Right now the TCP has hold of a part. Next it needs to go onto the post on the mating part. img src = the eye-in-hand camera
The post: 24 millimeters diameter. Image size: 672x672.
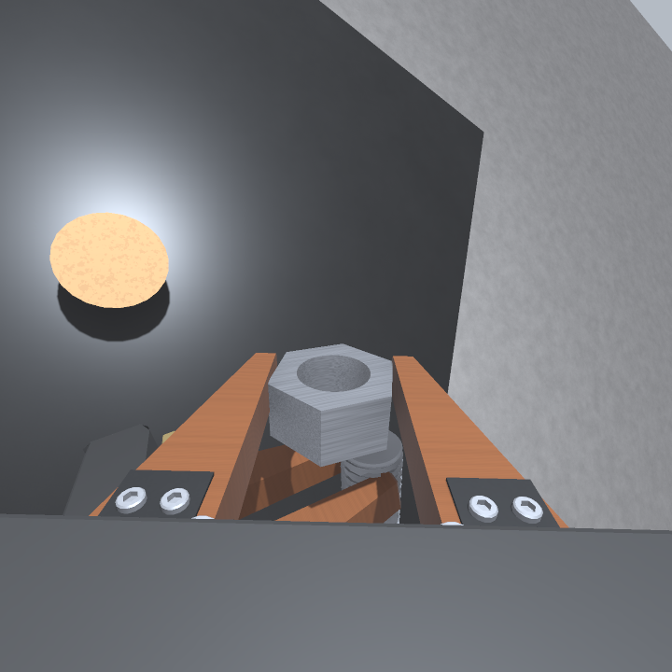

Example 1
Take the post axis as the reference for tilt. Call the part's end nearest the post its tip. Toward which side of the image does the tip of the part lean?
Left
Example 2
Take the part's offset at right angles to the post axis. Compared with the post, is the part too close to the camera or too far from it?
Too close
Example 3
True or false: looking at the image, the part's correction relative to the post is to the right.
True
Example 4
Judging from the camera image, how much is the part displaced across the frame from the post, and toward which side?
14 mm toward the left
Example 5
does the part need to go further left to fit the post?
no
